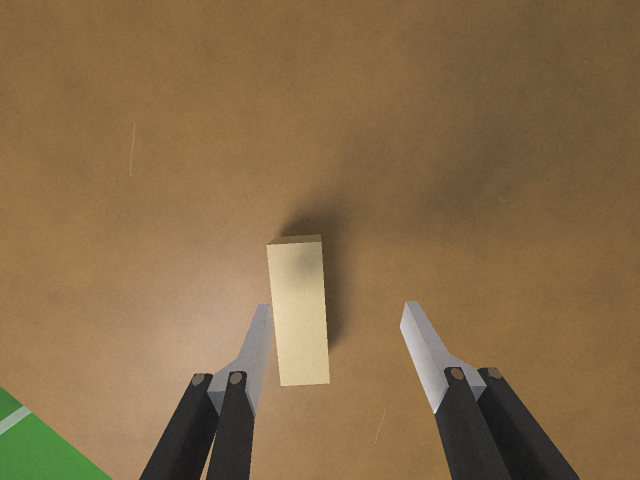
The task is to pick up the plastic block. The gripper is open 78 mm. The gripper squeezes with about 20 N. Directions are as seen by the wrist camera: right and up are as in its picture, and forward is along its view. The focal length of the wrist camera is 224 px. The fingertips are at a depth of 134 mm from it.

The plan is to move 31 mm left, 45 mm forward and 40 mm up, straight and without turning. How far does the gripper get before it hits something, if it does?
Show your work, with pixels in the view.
Path of the gripper's tip: [337, 316] to [294, 246]
Height above the table: 69 mm to 17 mm
Nothing is in the way.
Answer: All the way

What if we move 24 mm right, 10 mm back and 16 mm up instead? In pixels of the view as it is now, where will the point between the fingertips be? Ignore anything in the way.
[382, 292]

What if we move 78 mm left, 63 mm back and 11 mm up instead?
[104, 350]

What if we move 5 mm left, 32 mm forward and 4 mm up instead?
[327, 295]
